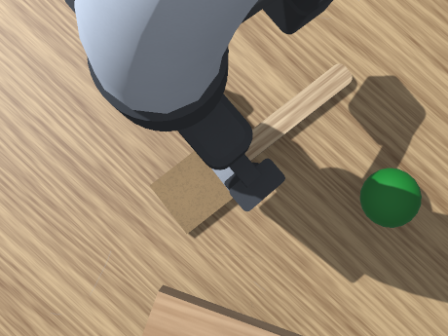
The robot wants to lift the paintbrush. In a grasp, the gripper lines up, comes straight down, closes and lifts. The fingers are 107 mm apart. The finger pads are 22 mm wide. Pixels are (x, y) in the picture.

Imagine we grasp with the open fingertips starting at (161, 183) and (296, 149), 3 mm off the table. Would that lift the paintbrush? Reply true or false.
false
